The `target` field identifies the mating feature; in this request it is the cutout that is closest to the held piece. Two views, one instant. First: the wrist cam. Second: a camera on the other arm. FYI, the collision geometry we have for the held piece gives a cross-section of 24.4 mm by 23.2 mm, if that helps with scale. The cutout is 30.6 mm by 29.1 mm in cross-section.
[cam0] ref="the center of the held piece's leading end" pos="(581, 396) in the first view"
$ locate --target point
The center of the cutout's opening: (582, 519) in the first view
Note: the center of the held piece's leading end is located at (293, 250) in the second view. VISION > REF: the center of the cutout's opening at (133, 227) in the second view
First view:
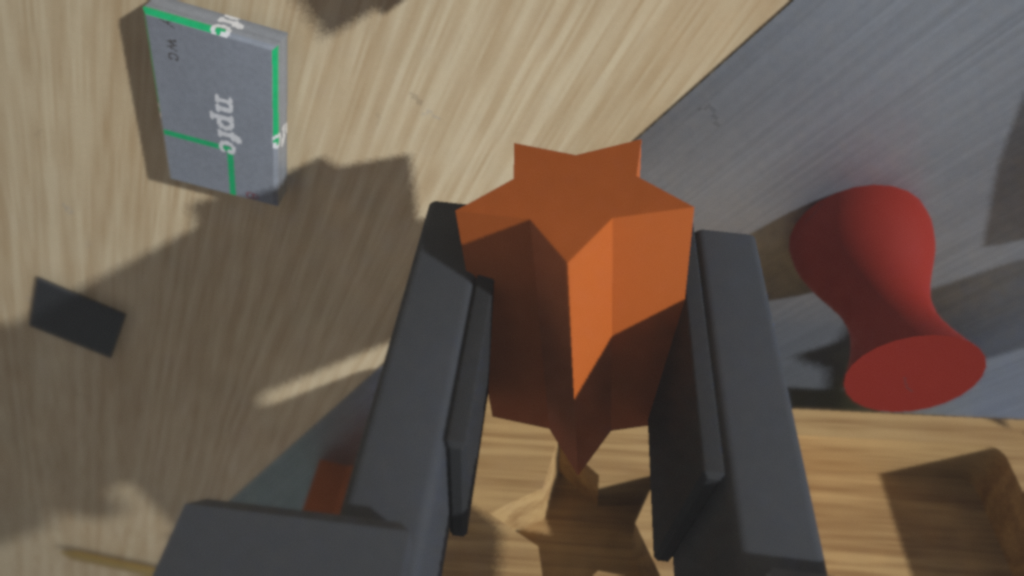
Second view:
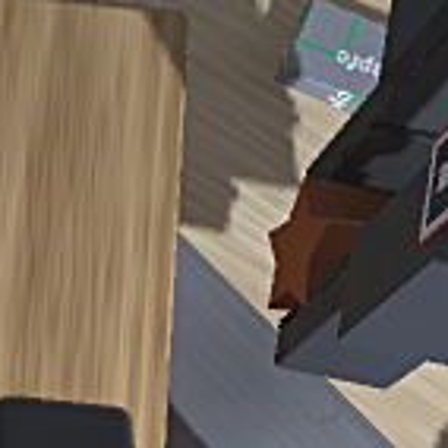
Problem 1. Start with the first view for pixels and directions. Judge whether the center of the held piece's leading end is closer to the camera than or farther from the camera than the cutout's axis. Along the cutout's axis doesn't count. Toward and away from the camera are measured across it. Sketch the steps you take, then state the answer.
The first view: leading end at (581, 396), cutout at (582, 519)
The second view: leading end at (293, 250), cutout at (133, 227)
Let g be the gap along the axis, d the offset away from the first view's camera, and s the offset to the right in the first view
s ≈ -0.7 mm
In the first view it looks 16.3 mm out along the axis: 0.43 g + 0.9 d + 0.01 s = 16.3
In the second view it looks 28.5 mm out along the axis: 0.97 g - 0.21 d + 0.1 s = 28.5
Solving: g = 30.2 mm, d = 3.7 mm
So: Farther

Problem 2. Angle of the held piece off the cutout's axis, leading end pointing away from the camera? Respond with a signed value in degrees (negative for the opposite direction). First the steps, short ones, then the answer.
If it were straight, the held piece would be seen about 35° from end-on
It's seen about 40° from end-on
Its tail end leans 40 - 35 = 5° farther from the camera, so its leading end points closer to the camera
So: -5

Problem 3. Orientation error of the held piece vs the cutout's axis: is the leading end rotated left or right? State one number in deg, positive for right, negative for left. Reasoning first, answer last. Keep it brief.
Leading end at (581, 396)
30 mm back along its center line: (574, 222)
If it were straight, that would be at (584, 235)
The difference has a component of 10.9 px left
At about 9.14 px/mm, that's 10.9 / 9.14 = 1.2 mm
Its tail end leans asin(1.2 / 30) = 2° that way, so its leading end points right
So: 2

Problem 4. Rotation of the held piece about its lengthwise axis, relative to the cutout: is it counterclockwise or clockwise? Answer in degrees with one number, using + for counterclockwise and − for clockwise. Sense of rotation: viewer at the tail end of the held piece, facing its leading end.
18

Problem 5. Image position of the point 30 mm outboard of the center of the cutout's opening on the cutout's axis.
(585, 420)

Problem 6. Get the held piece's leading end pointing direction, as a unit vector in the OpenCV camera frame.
[0.09, 0.76, 0.65]

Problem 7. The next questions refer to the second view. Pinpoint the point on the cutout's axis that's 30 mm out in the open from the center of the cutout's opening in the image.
(301, 245)

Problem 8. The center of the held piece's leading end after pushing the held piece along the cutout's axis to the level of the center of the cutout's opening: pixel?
(127, 231)

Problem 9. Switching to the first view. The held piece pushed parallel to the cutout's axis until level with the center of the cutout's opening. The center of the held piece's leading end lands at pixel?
(578, 498)

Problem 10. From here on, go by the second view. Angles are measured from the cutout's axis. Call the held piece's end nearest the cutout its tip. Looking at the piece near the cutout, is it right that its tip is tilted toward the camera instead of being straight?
Yes

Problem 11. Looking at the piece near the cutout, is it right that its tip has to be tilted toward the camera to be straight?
No
